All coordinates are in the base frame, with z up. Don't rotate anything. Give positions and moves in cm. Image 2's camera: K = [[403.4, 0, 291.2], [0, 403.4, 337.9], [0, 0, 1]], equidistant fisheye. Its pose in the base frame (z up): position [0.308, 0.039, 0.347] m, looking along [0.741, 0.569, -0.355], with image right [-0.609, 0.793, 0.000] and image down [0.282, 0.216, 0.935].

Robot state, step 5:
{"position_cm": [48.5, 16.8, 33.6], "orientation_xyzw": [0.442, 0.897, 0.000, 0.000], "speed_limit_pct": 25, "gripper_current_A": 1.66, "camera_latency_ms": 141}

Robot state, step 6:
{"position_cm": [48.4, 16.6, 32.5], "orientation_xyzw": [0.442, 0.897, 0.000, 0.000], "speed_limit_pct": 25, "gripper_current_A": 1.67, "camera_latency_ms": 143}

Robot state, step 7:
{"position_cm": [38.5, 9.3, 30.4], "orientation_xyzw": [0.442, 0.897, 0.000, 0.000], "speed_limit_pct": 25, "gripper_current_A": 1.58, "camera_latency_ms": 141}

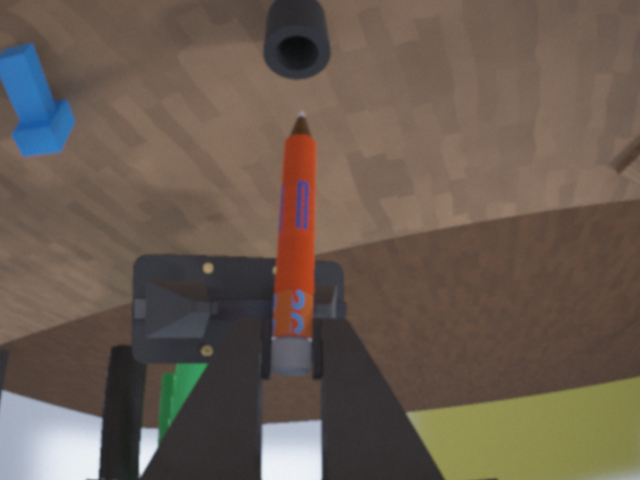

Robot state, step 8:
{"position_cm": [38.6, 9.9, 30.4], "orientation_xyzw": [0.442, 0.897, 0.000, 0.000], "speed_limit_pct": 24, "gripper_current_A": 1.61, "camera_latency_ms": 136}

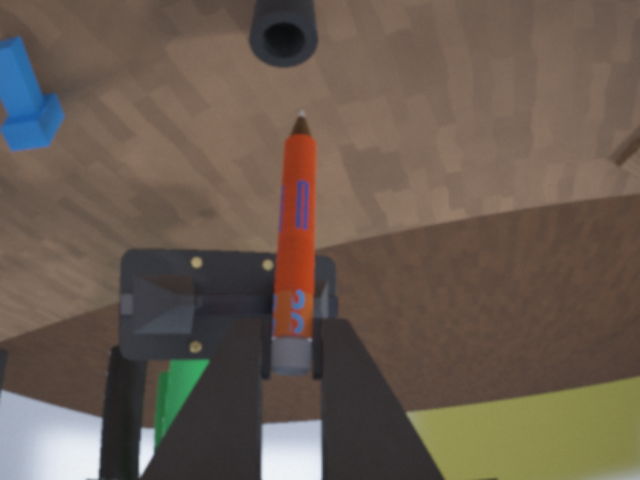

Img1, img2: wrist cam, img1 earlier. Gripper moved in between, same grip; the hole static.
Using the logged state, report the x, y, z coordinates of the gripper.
[38.6, 9.9, 30.4]
